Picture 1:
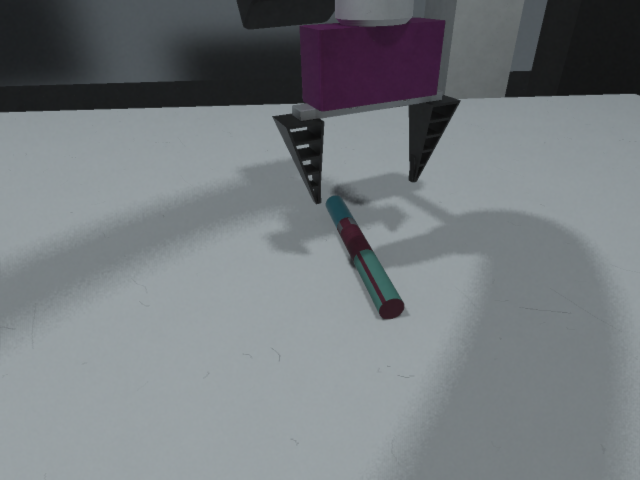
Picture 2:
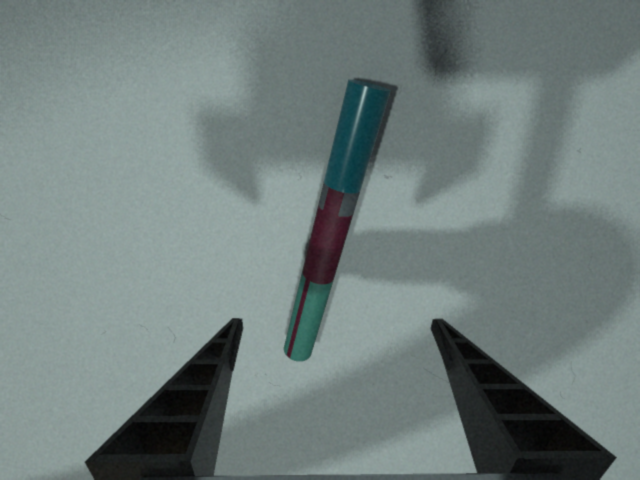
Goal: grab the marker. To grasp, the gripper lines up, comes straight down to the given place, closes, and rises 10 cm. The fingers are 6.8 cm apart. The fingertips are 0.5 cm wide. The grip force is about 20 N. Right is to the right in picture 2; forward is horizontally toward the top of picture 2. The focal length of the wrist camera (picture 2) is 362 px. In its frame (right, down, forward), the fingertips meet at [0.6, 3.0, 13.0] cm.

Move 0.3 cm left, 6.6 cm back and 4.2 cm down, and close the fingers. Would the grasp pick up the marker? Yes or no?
No

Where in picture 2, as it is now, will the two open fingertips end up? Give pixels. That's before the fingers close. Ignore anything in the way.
[262, 359] and [385, 359]
